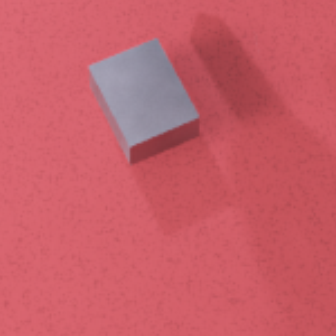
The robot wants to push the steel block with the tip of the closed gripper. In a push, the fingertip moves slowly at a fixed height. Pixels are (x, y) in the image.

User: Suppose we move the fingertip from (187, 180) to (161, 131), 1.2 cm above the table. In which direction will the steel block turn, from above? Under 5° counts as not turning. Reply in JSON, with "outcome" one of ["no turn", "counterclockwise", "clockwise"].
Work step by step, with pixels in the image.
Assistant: In the image, it goes mostly up.
The center of mass is at (143, 101).
The push's line passes through the center of mass.
Pushing up, through the center of mass, slides it with almost no turn.
Answer: {"outcome": "no turn"}
